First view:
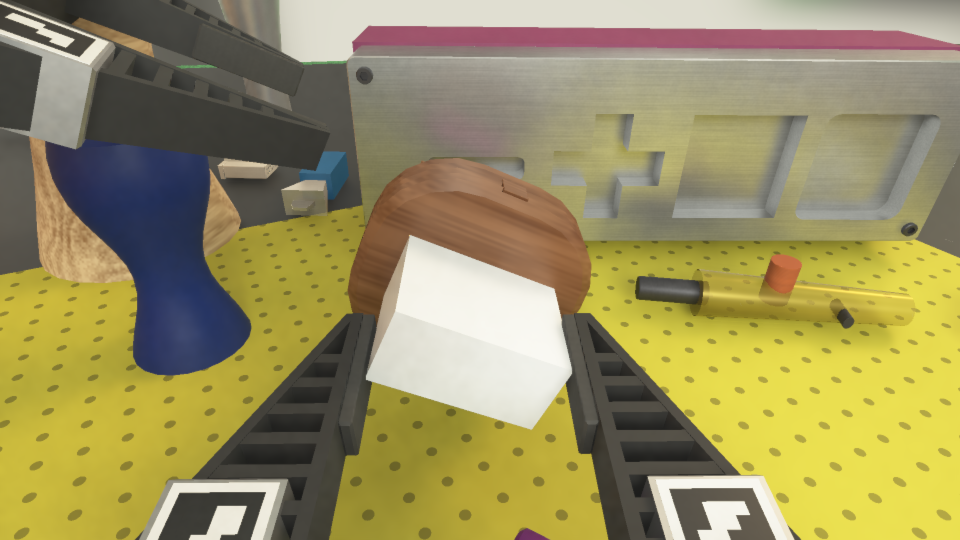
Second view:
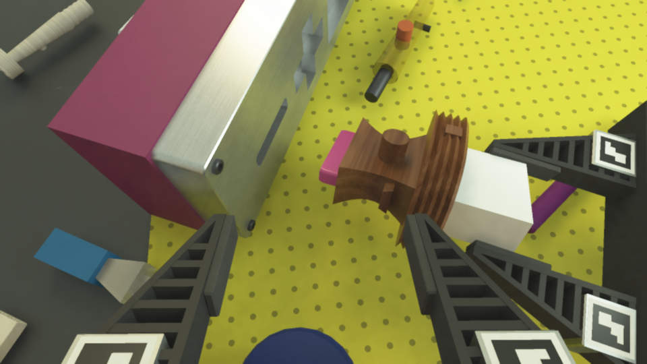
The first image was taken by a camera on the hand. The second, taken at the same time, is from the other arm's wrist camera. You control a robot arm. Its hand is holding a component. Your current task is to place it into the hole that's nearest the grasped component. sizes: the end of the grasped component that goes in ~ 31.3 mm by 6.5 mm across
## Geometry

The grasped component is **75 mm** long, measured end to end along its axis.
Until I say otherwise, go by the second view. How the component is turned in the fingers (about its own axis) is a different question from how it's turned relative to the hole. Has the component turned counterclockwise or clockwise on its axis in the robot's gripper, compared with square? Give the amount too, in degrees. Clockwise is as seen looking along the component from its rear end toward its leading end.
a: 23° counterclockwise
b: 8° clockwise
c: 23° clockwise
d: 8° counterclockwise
c
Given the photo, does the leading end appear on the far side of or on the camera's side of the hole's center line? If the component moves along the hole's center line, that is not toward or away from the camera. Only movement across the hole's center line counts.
Camera's side
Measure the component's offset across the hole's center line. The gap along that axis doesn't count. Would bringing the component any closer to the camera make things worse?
Yes
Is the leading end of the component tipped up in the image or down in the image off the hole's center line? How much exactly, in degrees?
0°
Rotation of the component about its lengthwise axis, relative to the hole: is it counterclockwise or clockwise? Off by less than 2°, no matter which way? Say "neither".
Clockwise
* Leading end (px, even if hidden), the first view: (469, 201)
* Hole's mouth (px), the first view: (476, 168)
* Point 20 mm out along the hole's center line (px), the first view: (477, 192)
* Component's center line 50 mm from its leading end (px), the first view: (469, 297)
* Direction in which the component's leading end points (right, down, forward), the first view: [-0.02, -0.53, 0.85]
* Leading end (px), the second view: (330, 153)
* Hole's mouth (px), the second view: (272, 131)
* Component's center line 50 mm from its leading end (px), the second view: (453, 188)
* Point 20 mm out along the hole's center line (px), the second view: (317, 144)
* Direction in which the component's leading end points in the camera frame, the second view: [-0.95, -0.28, 0.16]
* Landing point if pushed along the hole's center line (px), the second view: (270, 136)
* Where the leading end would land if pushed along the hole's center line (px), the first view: (469, 168)
